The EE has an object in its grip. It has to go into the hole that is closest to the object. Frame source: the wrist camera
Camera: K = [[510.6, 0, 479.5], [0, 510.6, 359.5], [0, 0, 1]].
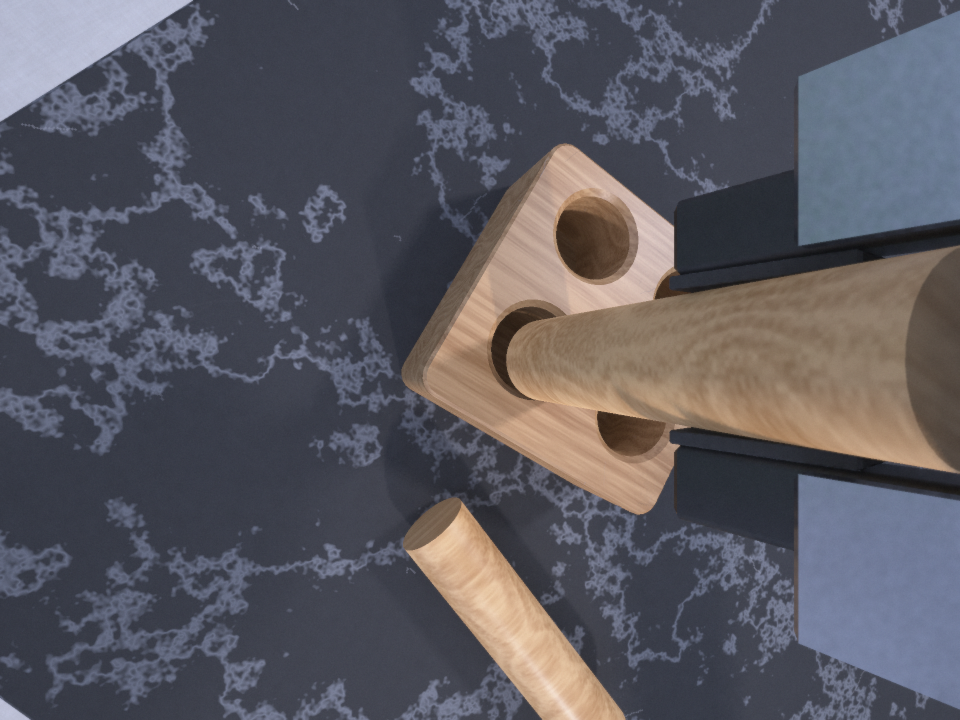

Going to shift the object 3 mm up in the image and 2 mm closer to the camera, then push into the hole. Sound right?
Yes. It's already straight, so go ahead.
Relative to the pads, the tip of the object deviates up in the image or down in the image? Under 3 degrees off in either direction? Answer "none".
none
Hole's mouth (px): (534, 349)
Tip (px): (543, 360)
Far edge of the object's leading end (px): (579, 359)
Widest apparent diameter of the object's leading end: 80 px
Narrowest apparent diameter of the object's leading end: 73 px
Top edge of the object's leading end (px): (542, 320)
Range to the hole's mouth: 15.7 cm
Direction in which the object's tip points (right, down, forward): [-0.31, 0.00, 0.95]
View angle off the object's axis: 25 degrees
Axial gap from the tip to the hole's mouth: 1 mm
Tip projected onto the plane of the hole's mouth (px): (542, 360)
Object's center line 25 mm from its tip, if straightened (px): (584, 360)
